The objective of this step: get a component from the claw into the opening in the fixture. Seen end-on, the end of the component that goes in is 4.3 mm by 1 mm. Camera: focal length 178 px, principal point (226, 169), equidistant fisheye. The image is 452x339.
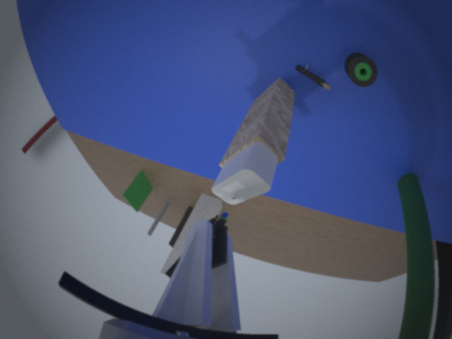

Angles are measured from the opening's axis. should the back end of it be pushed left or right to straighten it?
right
